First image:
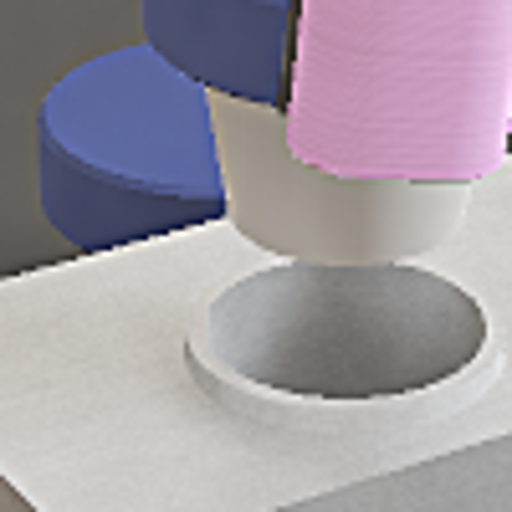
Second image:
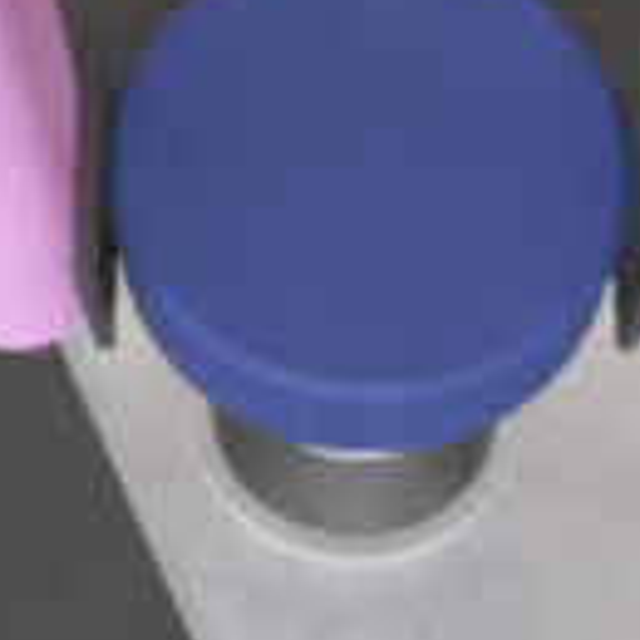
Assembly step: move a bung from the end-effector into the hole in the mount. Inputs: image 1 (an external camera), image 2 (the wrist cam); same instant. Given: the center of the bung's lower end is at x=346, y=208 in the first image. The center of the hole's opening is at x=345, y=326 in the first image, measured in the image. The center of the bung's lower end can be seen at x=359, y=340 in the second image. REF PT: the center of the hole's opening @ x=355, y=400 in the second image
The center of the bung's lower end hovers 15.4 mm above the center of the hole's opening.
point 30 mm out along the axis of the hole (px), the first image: x=347, y=93
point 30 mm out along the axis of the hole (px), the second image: x=363, y=273
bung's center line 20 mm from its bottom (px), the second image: x=365, y=246
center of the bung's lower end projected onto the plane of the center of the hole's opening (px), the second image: x=355, y=400
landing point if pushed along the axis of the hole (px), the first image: x=345, y=326
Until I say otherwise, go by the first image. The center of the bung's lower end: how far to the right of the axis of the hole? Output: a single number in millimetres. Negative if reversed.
0
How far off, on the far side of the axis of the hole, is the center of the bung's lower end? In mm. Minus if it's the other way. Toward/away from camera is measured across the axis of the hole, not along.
0
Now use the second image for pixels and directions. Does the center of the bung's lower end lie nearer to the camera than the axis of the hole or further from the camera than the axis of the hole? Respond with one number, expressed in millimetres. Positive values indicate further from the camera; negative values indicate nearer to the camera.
0
